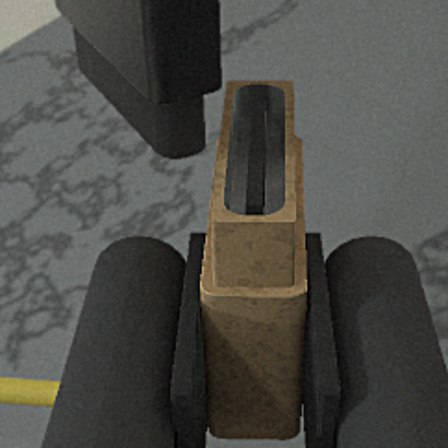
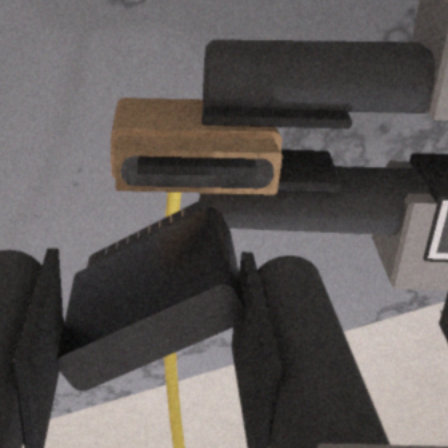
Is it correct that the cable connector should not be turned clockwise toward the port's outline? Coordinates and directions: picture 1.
No
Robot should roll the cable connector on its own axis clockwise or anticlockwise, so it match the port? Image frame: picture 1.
clockwise
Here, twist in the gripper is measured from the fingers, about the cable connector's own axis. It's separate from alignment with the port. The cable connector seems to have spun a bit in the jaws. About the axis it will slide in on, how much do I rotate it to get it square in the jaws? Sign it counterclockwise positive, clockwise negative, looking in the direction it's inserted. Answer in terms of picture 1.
-30°
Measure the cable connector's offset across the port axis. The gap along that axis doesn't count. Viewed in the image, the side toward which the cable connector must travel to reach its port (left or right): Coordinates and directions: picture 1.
Right
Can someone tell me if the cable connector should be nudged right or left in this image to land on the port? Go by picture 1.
It should be nudged right.
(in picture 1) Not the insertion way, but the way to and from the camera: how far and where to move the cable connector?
11.3 mm closer to the camera
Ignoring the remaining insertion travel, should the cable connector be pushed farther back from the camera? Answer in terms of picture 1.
No.
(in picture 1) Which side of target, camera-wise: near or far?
Far.
